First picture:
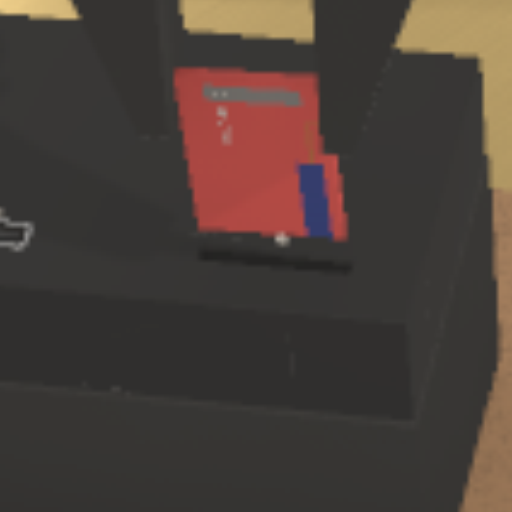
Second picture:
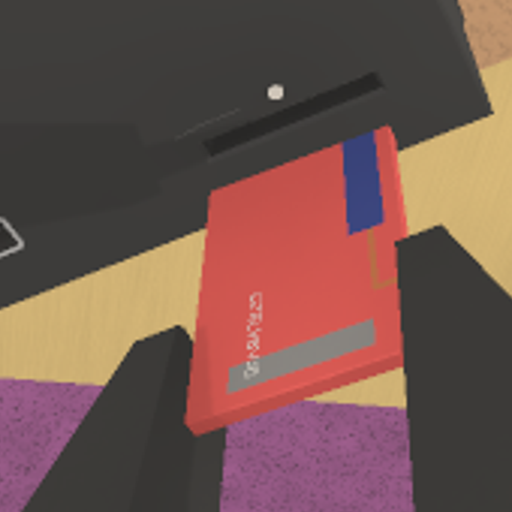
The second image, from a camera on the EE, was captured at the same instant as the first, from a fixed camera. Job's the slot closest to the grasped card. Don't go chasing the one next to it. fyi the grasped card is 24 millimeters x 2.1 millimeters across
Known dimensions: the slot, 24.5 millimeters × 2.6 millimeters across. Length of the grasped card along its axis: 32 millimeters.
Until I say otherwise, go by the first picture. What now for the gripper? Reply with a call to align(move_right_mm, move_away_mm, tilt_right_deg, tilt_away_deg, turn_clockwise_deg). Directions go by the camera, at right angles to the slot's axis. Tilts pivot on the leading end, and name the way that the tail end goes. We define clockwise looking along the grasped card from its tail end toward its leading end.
align(0.0, 1.5, 2, -1, 0)
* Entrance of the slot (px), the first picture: (275, 259)
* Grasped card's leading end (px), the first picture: (272, 230)
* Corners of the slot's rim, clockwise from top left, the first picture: (203, 247), (351, 261), (347, 271), (200, 257)
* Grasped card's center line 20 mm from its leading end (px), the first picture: (258, 134)
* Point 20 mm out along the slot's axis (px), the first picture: (265, 166)
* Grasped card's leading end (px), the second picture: (301, 164)
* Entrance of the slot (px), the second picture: (291, 117)
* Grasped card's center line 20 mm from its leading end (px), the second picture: (302, 292)
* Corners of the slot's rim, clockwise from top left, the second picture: (201, 145), (374, 75), (382, 90), (211, 159)
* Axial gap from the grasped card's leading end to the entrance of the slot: 7.7 mm
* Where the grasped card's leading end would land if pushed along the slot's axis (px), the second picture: (299, 124)
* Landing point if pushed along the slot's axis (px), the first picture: (276, 265)

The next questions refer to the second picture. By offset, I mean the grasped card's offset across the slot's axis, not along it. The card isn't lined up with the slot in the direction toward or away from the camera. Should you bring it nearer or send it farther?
Nearer

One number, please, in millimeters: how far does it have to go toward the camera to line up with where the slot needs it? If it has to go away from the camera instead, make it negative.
+1.2 mm
